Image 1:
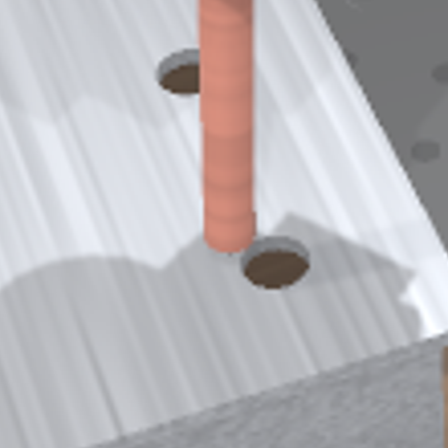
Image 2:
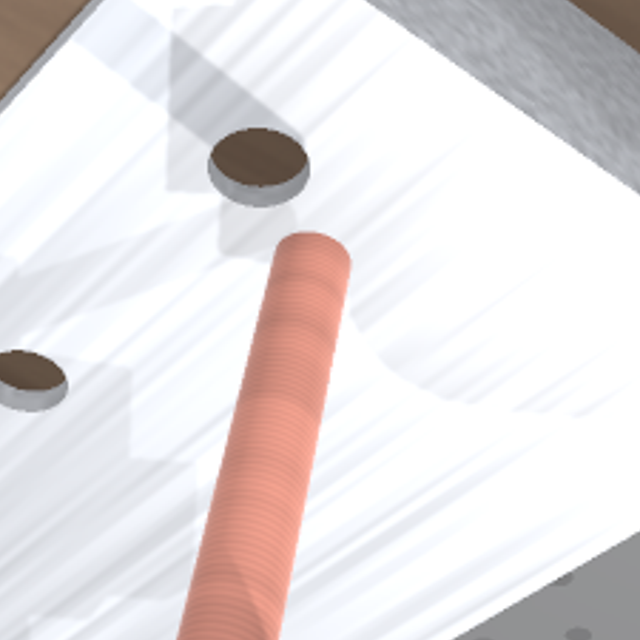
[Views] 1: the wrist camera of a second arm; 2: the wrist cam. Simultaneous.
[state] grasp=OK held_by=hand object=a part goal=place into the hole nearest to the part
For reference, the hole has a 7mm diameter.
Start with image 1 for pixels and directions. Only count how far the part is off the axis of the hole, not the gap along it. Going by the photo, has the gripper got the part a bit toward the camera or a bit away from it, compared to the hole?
A bit toward the camera, 1.6 mm.
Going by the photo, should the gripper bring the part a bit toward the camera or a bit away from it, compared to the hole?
A bit away from the camera, 1.6 mm.
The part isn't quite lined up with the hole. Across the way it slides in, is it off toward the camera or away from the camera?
toward
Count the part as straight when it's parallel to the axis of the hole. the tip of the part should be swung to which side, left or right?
right
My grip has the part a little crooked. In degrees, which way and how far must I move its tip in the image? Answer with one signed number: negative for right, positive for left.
-5°
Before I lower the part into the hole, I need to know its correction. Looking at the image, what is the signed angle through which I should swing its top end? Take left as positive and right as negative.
5°
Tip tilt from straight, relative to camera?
7° toward the camera.
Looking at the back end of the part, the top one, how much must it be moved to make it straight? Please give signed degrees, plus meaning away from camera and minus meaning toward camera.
-7°
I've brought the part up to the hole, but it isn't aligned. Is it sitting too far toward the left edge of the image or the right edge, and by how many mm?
The left edge, 4.2 mm
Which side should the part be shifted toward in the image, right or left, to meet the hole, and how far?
Right, 4.2 mm
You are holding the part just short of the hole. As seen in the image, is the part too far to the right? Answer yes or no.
No
